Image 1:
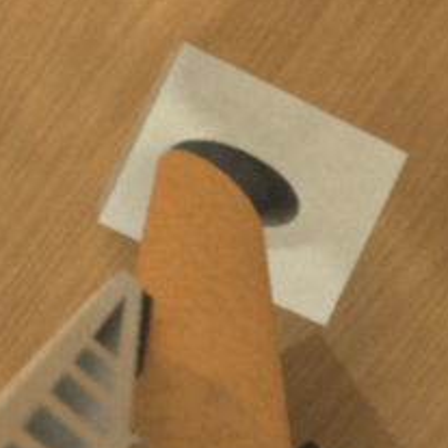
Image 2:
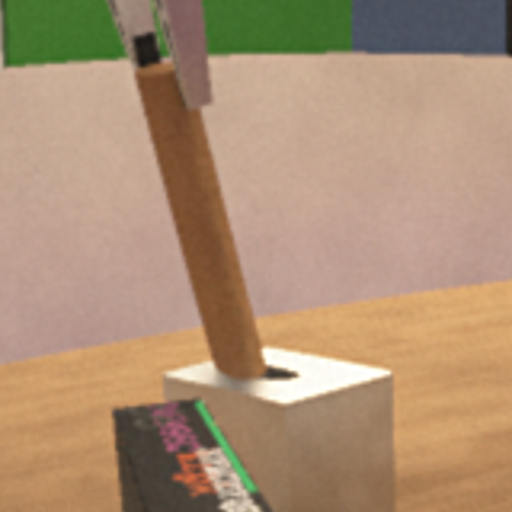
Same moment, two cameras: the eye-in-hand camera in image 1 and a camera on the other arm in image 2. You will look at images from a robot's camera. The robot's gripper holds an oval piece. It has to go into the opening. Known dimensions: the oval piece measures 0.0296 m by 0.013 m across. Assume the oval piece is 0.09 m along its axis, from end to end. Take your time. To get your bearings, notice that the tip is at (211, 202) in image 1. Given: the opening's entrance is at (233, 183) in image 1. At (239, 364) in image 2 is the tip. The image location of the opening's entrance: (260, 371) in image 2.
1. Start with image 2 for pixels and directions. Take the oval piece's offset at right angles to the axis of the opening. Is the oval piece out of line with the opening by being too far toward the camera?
Yes

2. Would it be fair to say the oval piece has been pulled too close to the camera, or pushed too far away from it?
pulled

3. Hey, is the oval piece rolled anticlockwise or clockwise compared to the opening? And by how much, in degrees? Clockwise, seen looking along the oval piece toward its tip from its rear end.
19° clockwise

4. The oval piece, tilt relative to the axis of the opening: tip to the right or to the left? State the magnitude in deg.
11° right

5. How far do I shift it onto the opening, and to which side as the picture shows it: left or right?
6.2 mm to the right

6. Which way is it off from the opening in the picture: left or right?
Left

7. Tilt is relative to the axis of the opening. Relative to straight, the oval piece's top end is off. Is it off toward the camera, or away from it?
toward

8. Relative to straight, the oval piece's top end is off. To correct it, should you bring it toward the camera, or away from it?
away
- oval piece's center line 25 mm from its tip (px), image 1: (210, 245)
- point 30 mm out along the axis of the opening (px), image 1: (256, 197)
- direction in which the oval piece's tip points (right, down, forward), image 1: [0.00, -0.27, 0.96]
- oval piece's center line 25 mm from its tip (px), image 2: (218, 286)
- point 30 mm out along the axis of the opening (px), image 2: (256, 271)
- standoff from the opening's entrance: 2.9 mm
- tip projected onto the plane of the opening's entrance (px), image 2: (240, 373)
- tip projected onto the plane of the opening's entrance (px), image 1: (209, 201)

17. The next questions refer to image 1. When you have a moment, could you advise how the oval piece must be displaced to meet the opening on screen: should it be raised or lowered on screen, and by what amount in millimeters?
Raised, 3.7 mm
